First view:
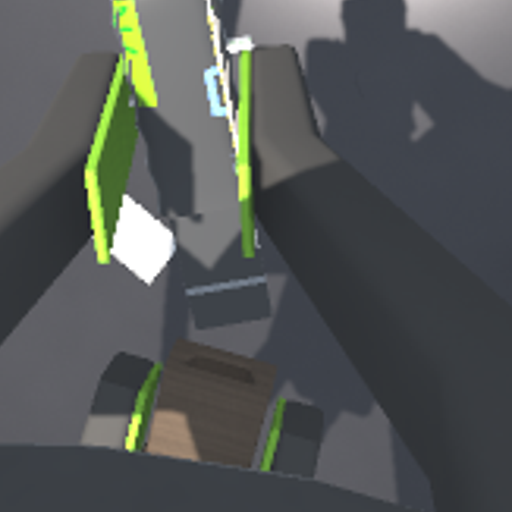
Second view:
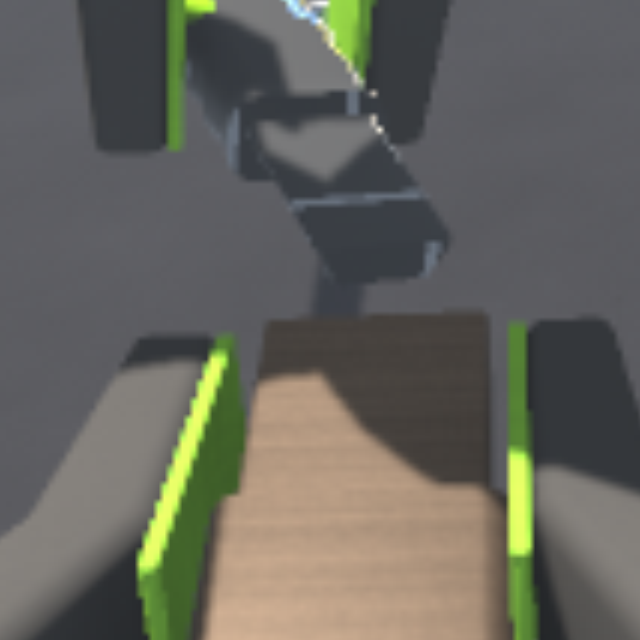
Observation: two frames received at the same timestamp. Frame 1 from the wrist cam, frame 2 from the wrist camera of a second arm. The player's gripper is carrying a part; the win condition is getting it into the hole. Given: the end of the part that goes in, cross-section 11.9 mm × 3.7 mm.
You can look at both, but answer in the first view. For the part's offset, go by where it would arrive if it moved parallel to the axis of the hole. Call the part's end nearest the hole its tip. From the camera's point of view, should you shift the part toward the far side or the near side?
The far side

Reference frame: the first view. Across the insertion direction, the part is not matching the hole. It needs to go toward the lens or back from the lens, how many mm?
Back from the lens, 2.4 mm.

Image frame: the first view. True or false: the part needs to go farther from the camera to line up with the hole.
True

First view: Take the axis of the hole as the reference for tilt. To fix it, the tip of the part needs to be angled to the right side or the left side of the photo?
It needs to be angled to the left side.

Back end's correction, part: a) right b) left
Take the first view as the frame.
a

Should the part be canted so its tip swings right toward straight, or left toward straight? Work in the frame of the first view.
Left

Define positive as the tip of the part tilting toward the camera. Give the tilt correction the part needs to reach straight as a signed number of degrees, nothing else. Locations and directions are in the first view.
4

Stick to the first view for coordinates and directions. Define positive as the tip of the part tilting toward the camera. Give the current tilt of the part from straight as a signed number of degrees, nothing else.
-4

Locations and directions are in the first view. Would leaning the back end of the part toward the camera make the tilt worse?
Yes

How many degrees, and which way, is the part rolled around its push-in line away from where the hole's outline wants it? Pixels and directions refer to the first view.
12° counterclockwise.

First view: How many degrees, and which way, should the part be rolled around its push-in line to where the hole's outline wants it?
12° clockwise.

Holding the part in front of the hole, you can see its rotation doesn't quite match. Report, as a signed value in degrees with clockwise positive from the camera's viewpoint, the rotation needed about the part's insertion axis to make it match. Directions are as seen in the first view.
+12 degrees
